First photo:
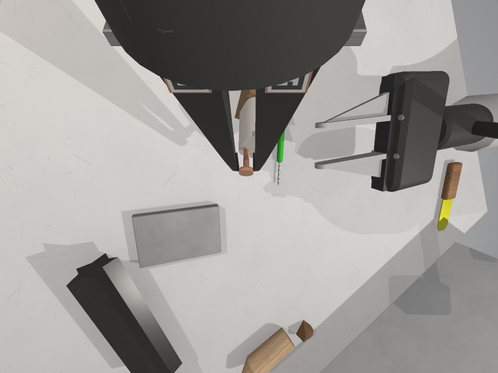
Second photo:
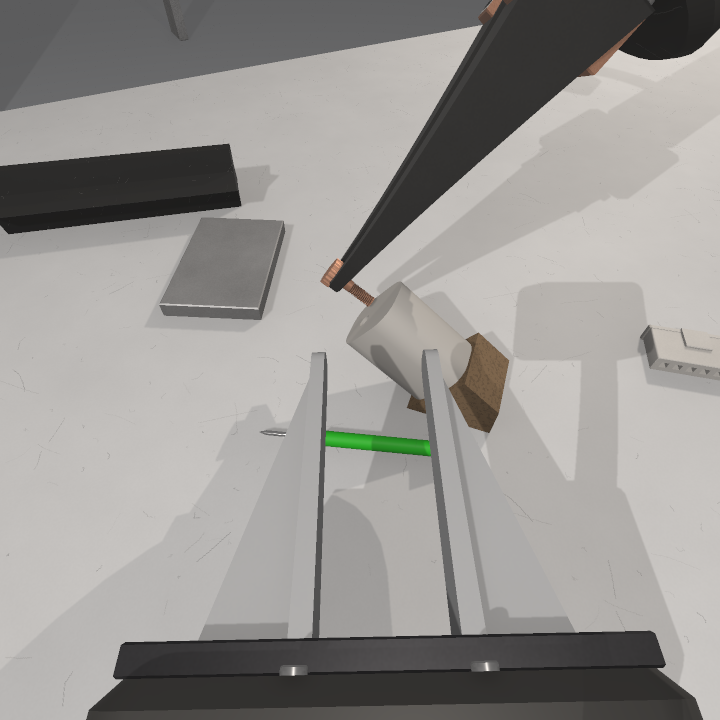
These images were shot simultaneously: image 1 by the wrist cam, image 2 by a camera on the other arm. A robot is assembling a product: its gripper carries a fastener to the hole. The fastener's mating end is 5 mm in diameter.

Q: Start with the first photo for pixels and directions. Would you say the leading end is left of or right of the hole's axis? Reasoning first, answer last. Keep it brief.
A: Leading end at (246, 149), hole at (255, 151)
Gap along the axis ≈ 1.4 mm
Pushed straight in, it lands at (246, 148)
Its miss has a component of 9.3 px left
Scale that way ≈ 1.16 px/mm
Offset = 9.3 / 1.16 = 8.0 mm
Final answer: Left
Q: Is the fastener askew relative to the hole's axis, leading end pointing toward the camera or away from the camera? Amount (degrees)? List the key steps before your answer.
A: Leading end at (246, 149)
20 mm back along its center line: (246, 170)
If it were straight, that would be at (246, 170)
The difference has a component of 0.6 px away from the camera
At about 0.59 px/mm, that's 0.6 / 0.59 = 1.0 mm
Its tail end leans asin(1.0 / 20) = 3° that way, so its leading end points toward the camera
Final answer: 3 deg toward
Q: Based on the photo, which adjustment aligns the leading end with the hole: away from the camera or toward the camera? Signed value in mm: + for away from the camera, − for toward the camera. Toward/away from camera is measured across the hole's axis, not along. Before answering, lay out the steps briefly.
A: The first photo: leading end at (246, 149), hole at (255, 151)
The second photo: leading end at (371, 302), hole at (364, 320)
Let g be the gap along the axis, d the offset away from the first photo's camera, and s the offset to the right in the first photo
s ≈ -8.0 mm
In the first photo it looks -1.8 mm out along the axis: 0.84 g + 0.55 d + 0.01 s = -1.8
In the second photo it looks -7.8 mm across the axis (down is positive): 0.93 d + 0.37 s = -7.8
Solving: g = 1.4 mm, d = -5.2 mm
Final answer: 5.2
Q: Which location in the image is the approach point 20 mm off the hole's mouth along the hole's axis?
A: (255, 171)
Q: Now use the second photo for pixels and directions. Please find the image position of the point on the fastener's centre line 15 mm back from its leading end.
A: (343, 280)
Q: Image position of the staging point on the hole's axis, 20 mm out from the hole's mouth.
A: (327, 289)
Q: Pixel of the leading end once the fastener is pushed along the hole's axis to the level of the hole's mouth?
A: (373, 304)
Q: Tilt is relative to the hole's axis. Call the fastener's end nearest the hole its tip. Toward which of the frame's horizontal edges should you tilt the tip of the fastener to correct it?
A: Toward the bottom edge
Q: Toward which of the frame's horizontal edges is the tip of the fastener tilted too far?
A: Toward the top edge
